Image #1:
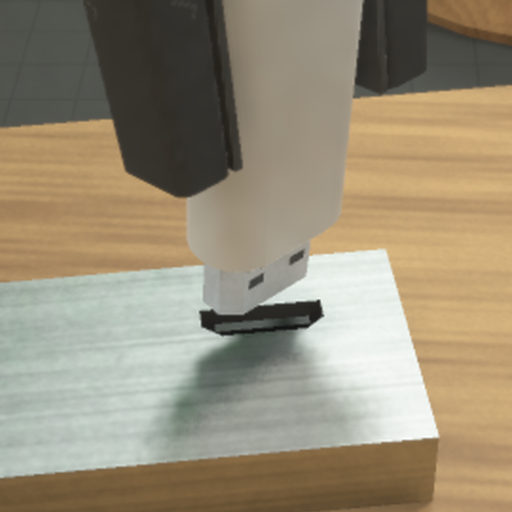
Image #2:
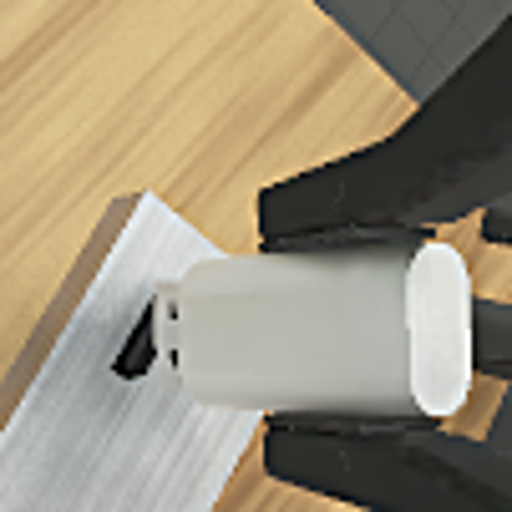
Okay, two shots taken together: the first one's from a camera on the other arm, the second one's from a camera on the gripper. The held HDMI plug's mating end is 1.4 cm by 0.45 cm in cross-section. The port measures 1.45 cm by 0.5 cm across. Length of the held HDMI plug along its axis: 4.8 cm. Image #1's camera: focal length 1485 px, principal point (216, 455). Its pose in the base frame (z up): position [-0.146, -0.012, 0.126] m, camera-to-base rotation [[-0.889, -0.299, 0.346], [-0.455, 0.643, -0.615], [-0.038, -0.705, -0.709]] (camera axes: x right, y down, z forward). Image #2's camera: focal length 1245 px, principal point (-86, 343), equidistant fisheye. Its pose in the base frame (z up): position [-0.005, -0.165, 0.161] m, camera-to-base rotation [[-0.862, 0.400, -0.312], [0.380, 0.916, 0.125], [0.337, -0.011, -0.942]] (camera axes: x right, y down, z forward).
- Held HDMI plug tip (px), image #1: (261, 286)
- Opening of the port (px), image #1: (262, 318)
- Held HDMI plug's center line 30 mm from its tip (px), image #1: (273, 65)
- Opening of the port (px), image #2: (149, 335)
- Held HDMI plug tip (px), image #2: (168, 334)
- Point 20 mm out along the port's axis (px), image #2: (230, 332)
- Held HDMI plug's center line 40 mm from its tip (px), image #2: (385, 330)
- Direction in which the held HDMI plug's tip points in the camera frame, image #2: [-0.42, 0.01, 0.91]
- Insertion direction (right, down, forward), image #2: [-0.34, 0.01, 0.94]
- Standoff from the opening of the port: 4.9 mm
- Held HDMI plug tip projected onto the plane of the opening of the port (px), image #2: (149, 335)
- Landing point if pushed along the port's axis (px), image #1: (262, 319)
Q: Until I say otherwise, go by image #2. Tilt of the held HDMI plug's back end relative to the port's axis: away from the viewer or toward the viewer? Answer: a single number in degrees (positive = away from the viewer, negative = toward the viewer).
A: 5
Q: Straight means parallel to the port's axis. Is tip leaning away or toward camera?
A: toward
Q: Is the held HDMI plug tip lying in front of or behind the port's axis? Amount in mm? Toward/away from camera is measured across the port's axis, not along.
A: Behind, 0.1 mm
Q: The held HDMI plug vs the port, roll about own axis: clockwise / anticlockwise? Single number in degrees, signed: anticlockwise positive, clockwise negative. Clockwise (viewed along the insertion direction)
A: 36
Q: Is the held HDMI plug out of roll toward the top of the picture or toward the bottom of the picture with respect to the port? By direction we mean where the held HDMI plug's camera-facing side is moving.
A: Down
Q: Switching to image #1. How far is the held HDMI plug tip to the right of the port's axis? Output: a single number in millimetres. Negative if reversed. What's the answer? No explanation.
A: 0.0
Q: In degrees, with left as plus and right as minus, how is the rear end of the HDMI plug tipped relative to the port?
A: -3°
